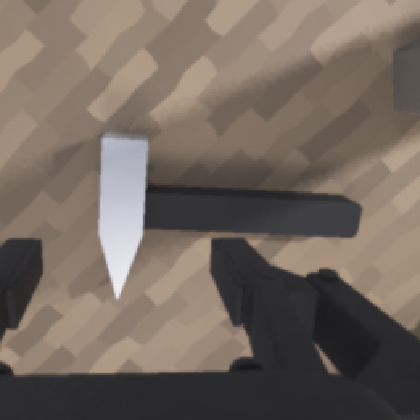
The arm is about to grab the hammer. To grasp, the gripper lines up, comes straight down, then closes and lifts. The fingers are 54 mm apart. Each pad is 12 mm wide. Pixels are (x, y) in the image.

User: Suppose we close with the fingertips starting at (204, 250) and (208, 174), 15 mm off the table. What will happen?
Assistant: It swings in the fingers, since they grip too far from its center of mass.
